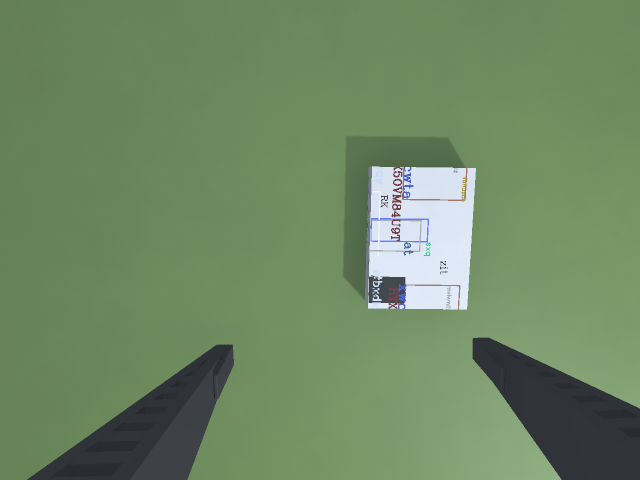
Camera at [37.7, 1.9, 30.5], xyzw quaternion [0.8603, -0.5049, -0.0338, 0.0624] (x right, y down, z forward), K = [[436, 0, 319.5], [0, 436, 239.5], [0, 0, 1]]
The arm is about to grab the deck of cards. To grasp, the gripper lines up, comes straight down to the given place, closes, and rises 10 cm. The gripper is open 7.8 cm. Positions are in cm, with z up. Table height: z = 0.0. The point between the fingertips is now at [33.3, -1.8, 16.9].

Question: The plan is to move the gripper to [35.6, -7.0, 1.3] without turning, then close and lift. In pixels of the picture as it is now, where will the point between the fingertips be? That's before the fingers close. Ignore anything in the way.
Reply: [416, 269]

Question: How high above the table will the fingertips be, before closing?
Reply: 1.3 cm

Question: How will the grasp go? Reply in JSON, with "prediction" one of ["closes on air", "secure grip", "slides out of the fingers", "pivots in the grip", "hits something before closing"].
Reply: {"prediction": "secure grip"}
